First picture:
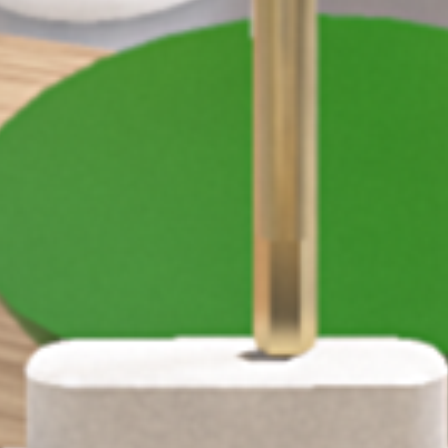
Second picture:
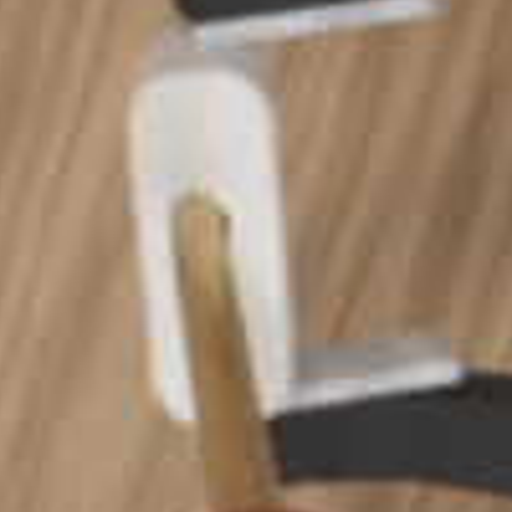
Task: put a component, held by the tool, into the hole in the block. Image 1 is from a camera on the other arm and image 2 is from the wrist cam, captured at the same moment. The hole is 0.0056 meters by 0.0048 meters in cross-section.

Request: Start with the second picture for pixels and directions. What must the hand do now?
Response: Swing the component's rear end 5° to the left, pivoting on its tip. Roll it 3° anticlockwise, as seen from its rear end. Move the component 1.1 mm to the right and 1.4 mm further from the camera. Then guide it straight in.
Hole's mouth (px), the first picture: (267, 355)
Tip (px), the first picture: (285, 349)
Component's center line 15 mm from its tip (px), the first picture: (285, 173)
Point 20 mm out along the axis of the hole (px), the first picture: (266, 116)
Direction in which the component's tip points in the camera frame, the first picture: [0.01, 0.99, 0.13]
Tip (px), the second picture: (192, 214)
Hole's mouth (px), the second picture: (203, 228)
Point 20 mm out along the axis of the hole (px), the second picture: (199, 306)
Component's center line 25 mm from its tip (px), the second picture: (209, 309)
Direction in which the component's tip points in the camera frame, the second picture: [-0.06, -0.30, 0.95]
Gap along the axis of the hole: 0.3 mm
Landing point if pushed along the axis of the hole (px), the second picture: (193, 213)
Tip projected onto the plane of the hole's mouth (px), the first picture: (285, 353)
